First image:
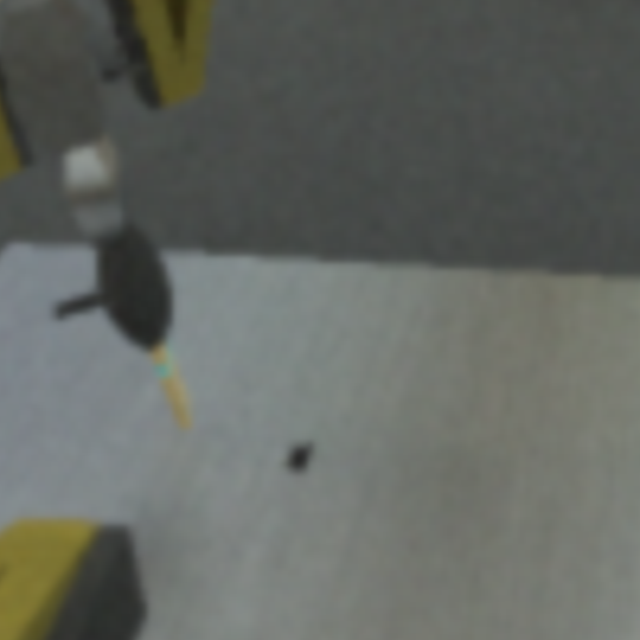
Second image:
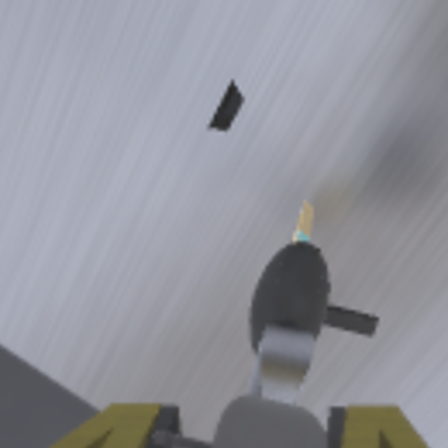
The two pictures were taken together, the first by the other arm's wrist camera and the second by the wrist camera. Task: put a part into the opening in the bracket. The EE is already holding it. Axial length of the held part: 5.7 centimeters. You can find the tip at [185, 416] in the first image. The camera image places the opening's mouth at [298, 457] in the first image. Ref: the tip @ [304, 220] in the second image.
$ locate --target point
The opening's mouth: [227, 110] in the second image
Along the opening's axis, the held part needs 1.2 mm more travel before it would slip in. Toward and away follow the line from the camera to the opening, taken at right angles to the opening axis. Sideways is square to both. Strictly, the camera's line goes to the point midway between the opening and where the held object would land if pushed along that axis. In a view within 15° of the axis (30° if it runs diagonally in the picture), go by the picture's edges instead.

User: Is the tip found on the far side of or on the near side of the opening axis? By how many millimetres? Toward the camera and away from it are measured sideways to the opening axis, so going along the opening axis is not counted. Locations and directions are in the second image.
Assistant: 4.0 mm to the far side
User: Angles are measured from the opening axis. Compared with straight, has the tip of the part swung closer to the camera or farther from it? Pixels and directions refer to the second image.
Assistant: farther
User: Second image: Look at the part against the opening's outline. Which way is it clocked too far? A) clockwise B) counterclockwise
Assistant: B
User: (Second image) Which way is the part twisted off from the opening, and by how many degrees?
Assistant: Counterclockwise, 13°
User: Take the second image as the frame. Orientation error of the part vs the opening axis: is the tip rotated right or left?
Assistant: left
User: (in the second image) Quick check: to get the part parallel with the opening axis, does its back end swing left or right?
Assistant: left
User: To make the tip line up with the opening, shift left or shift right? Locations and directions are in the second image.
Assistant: left
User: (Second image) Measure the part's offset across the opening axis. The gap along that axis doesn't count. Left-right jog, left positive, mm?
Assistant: 16.6 mm
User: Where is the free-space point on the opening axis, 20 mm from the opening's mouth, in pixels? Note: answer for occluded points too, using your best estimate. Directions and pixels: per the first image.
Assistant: [295, 302]
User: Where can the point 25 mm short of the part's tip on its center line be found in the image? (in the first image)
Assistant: [118, 243]
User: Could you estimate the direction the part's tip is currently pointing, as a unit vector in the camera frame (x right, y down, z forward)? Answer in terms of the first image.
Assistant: [0.19, 0.84, 0.50]
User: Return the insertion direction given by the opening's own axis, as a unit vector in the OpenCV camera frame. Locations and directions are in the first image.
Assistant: [-0.07, 0.93, 0.36]
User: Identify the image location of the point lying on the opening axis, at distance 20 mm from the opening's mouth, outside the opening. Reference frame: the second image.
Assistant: [148, 183]
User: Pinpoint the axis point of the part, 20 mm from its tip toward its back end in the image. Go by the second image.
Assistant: [288, 311]
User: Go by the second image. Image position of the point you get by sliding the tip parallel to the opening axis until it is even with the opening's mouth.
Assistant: [307, 216]
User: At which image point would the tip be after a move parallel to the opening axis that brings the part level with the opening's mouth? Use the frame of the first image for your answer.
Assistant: [185, 424]
